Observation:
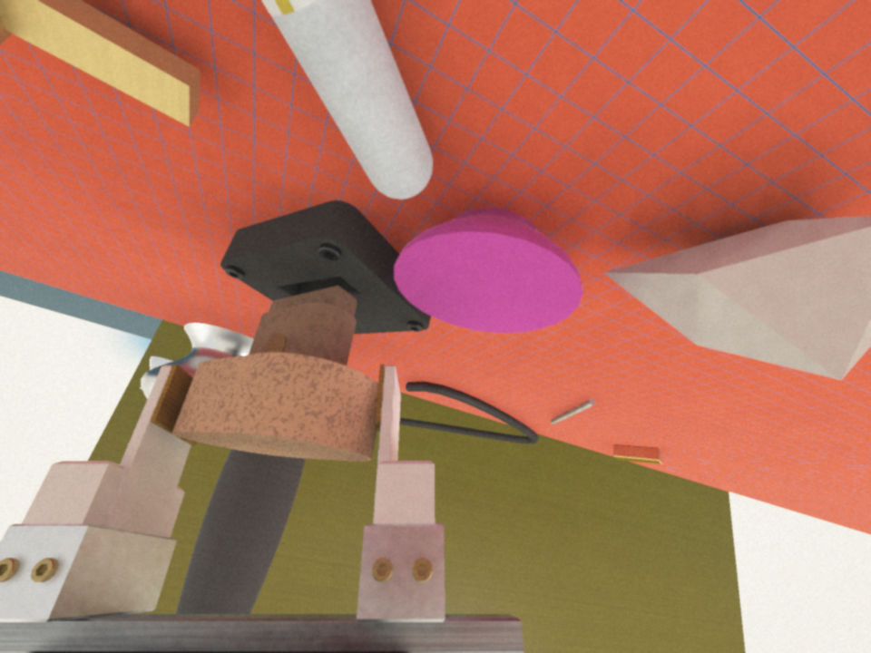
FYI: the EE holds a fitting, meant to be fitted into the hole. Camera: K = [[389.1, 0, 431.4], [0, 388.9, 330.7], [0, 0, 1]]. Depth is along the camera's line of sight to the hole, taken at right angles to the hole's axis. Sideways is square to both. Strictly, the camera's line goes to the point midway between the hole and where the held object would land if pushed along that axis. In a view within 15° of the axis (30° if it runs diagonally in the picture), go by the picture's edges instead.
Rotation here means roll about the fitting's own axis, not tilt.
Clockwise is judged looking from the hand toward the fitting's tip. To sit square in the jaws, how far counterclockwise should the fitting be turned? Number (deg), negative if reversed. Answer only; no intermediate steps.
-29.6
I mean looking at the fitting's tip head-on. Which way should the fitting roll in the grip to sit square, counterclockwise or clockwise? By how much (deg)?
29.6° counterclockwise
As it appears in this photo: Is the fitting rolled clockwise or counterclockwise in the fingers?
counterclockwise
